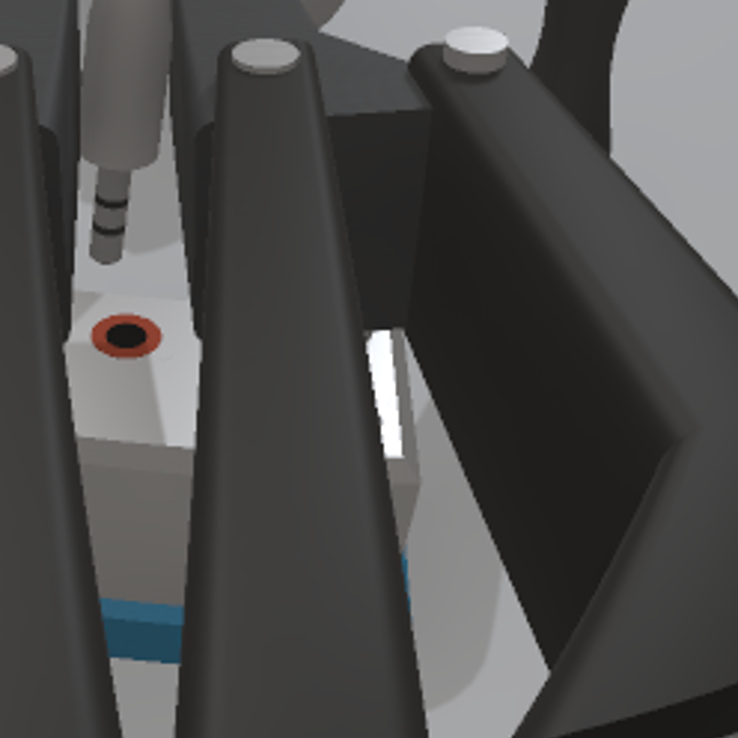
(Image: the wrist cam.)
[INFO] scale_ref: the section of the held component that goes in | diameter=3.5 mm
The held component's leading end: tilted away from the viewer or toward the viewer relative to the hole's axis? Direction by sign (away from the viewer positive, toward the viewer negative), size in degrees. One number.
0

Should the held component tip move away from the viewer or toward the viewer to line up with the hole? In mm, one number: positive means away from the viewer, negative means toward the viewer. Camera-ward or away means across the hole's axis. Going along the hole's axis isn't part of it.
-10.5

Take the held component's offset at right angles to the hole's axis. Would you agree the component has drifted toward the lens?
No

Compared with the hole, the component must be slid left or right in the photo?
Right

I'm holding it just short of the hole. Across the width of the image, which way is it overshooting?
To the left.

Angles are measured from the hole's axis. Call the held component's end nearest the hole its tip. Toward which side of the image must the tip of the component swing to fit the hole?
Right

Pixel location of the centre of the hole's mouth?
(126, 336)

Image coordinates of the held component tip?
(105, 258)

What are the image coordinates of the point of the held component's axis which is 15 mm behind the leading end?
(118, 140)

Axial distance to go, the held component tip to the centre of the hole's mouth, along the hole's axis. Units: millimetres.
2.2 mm

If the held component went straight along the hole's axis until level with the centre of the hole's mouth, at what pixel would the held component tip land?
(105, 274)
